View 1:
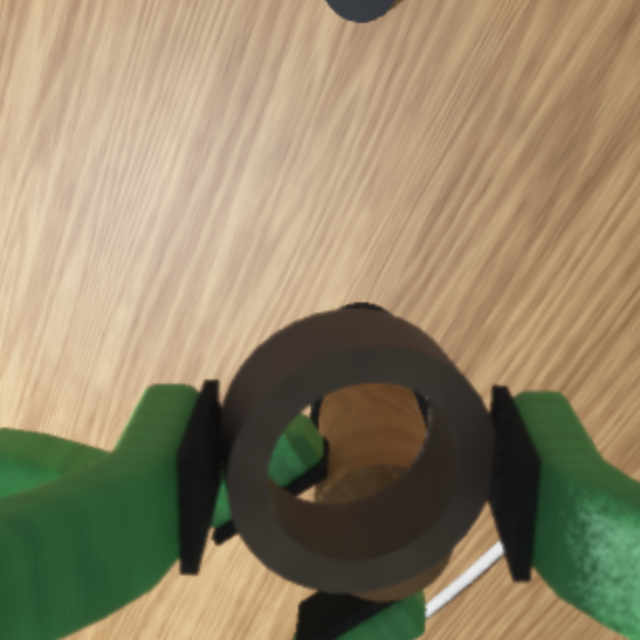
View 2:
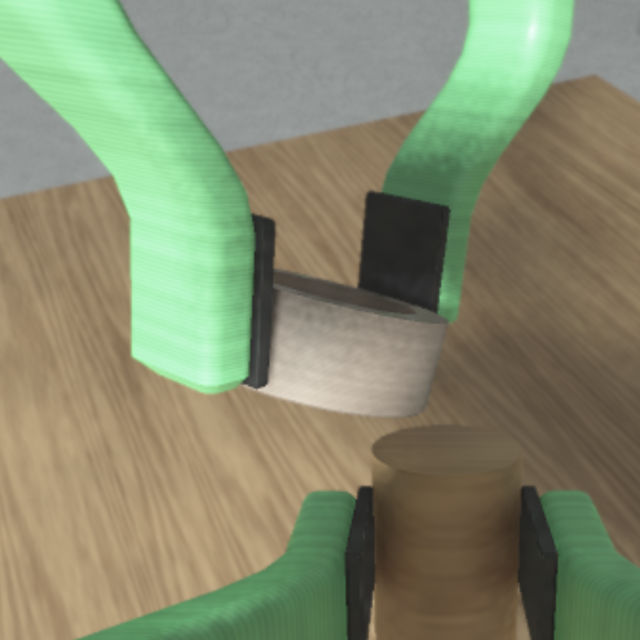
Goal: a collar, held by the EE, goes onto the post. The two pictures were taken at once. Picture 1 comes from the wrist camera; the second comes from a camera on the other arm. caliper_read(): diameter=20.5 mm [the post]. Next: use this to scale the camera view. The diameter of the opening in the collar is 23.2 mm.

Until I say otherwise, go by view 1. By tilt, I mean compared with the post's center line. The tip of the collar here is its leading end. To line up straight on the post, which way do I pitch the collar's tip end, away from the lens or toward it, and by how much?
Away from the lens, 11°

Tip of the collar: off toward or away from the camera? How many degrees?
Toward, 11°

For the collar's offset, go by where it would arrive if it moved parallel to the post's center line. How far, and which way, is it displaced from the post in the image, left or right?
4.3 mm left

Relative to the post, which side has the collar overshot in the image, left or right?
Left

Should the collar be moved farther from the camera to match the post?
Yes

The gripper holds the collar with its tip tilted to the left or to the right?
The tip is tilted to the left.

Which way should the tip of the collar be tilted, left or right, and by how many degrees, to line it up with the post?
Right, 11 degrees
